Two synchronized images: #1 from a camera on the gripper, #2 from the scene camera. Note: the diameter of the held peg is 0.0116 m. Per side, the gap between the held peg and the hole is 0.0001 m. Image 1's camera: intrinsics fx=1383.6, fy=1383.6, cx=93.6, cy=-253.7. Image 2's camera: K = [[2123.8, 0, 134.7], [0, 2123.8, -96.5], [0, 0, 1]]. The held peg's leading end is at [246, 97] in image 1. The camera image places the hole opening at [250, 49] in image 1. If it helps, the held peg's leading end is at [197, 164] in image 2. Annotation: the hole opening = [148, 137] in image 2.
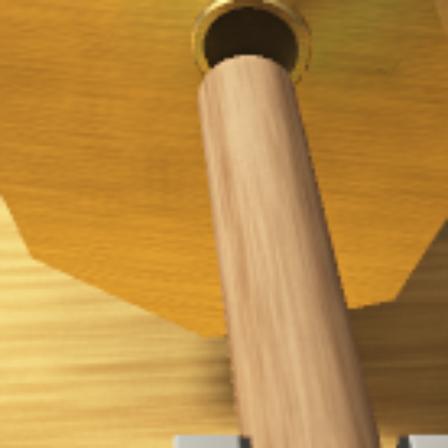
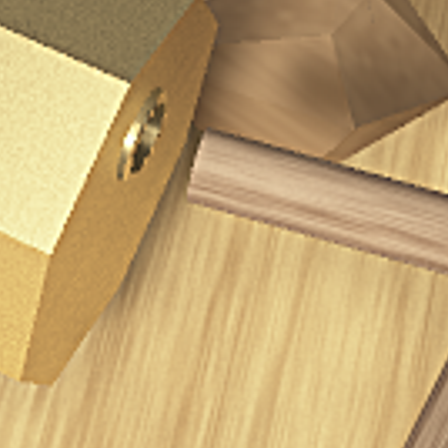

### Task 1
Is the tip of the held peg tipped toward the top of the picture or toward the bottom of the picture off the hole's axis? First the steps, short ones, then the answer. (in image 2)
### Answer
Tip at [197, 164]
30 mm back along its center line: [391, 218]
If it were straight, that would be at [381, 247]
The difference has a component of 30.6 px toward the top of the picture
At about 6.79 px/mm, that's 30.6 / 6.79 = 4.5 mm
Its tail end leans asin(4.5 / 30) = 9° that way, so its tip points toward the bottom of the picture
Answer: down
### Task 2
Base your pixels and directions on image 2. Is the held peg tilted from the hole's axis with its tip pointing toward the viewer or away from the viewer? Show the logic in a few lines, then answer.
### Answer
If it were straight, the held peg would be seen about 81° from end-on
It's seen about 85° from end-on
Its tail end leans 85 - 81 = 4° away from the viewer, so its tip points toward the viewer
Answer: toward
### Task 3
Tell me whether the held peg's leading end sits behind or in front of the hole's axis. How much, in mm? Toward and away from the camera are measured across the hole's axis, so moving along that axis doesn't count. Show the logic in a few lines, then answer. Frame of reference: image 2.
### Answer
Image 2: tip at [197, 164], hole at [148, 137]
Image 1: tip at [246, 97], hole at [250, 49]
Let g be the gap along the axis, d the offset away from image 2's camera, and s the offset downward in image 2
s ≈ 0.6 mm
In image 2 it looks 8.4 mm out along the axis: 0.98 g + 0.18 d = 8.4
In image 1 it looks 5.7 mm out along the axis: 0.53 g + 0.74 d + 0.42 s = 5.7
Solving: g = 8.3 mm, d = 1.4 mm
Answer: behind, 1.4 mm
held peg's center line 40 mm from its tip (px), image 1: [292, 347]
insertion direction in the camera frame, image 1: [0.16, -0.33, 0.93]
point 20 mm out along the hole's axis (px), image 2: [269, 192]
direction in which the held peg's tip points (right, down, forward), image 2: [-0.96, -0.25, 0.15]
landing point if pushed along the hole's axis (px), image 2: [148, 142]
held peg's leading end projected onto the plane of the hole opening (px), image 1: [250, 60]
